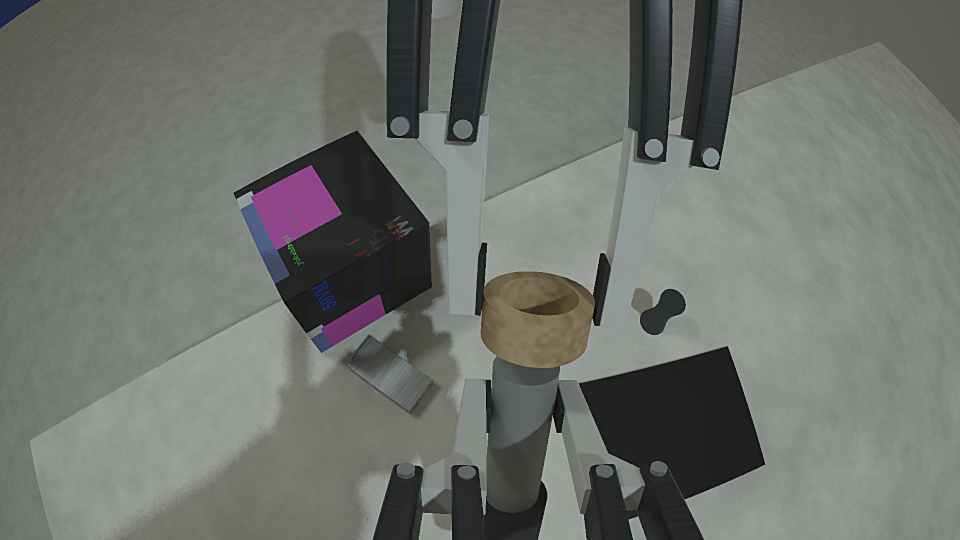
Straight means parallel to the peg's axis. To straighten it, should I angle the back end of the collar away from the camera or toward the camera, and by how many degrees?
Away from the camera, 3 degrees
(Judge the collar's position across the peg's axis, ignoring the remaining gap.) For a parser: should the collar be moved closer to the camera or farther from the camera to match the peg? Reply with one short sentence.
It should be moved farther from the camera.
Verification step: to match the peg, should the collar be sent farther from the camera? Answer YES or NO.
YES
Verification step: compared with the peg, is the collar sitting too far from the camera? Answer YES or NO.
NO
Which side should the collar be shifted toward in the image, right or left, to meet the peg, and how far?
Left, 1.3 mm
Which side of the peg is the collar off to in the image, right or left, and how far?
Right, 1.3 mm
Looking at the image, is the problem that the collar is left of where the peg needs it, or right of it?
It's right of it.
